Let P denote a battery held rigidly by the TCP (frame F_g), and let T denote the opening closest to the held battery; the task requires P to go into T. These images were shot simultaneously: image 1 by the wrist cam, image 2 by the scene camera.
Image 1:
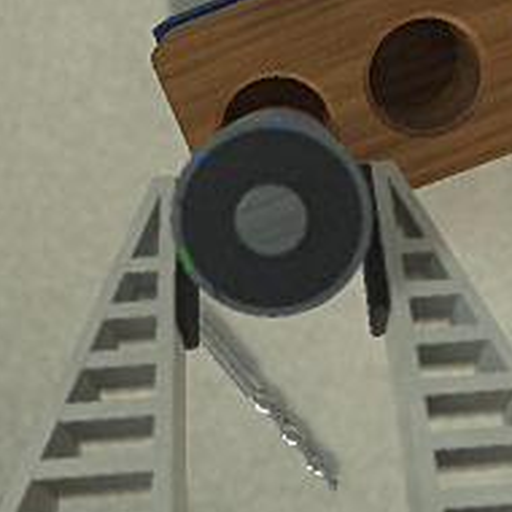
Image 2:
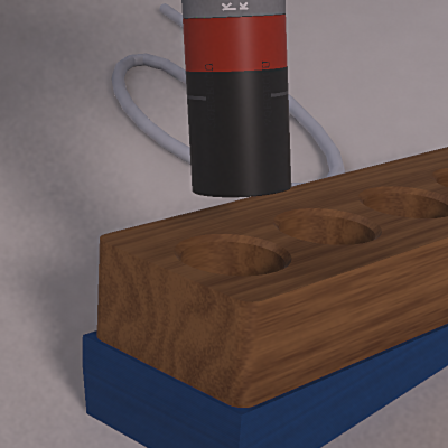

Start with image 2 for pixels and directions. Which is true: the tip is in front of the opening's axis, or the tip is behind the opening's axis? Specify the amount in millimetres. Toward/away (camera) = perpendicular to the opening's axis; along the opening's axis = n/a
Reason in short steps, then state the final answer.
Image 2: tip at (241, 190), opening at (232, 254)
Image 1: tip at (280, 160), opening at (277, 133)
Let g be the gap along the axis, d the offset away from image 2's camera, and s the offset to the right in image 2
s ≈ 0.9 mm
In image 2 it looks 13.5 mm out along the axis: 0.94 g + 0.35 d = 13.5
In image 1 it looks 5.2 mm out along the axis: 0.24 g - 0.82 d + 0.52 s = 5.2
Solving: g = 14.9 mm, d = -1.4 mm
=> 1.4 mm in front

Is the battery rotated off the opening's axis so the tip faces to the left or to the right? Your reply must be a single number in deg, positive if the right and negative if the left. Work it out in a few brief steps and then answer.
Tip at (241, 190)
30 mm back along its center line: (235, 44)
If it were straight, that would be at (252, 47)
The difference has a component of 17.7 px to the left
At about 4.94 px/mm, that's 17.7 / 4.94 = 3.6 mm
Its rear end leans asin(3.6 / 30) = 7° that way, so its tip points to the right
=> 7

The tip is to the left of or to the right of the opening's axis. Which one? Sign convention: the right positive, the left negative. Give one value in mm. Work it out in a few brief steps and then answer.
Tip at (241, 190), opening at (232, 254)
Gap along the axis ≈ 14.9 mm
Pushed straight in, it lands at (236, 256)
Its miss has a component of 4.1 px to the right
Scale that way ≈ 4.63 px/mm
Offset = 4.1 / 4.63 = 0.9 mm
=> 0.9

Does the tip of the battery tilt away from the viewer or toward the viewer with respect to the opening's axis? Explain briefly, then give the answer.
If it were straight, the battery would be seen about 73° from end-on
It's seen about 81° from end-on
Its rear end leans 81 - 73 = 8° away from the viewer, so its tip points toward the viewer
=> Toward
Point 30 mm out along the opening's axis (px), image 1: (281, 175)
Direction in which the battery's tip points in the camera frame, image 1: [0.00, -0.12, 0.99]
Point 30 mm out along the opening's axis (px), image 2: (243, 118)
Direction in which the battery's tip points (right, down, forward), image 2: [0.04, 0.96, 0.27]
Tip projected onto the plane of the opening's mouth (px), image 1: (278, 140)

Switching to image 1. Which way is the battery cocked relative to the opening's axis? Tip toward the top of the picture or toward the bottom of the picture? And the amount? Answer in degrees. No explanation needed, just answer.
11° down

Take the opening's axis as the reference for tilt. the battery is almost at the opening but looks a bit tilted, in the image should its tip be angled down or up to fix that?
its tip should be angled up.
